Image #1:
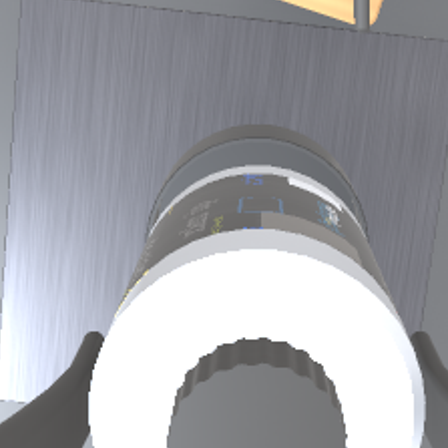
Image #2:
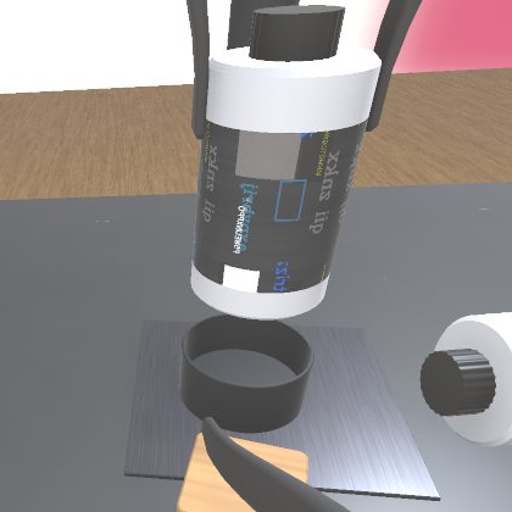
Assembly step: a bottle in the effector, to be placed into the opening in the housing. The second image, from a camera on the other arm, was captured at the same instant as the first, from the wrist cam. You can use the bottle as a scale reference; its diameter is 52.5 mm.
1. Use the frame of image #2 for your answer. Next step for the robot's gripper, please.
It's lined up and straight, so guide it straight in.
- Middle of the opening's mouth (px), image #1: [257, 247]
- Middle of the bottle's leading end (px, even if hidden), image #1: [257, 278]
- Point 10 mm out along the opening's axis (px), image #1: [257, 257]
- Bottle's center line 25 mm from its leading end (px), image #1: [257, 309]
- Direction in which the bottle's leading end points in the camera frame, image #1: [0.00, -0.21, 0.98]
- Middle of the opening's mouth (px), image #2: [246, 346]
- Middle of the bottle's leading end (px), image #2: [255, 287]
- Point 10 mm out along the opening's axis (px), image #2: [249, 327]
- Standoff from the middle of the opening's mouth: 2.95 cm
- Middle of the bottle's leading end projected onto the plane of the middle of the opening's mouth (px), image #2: [246, 346]
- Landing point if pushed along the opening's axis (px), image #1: [257, 247]
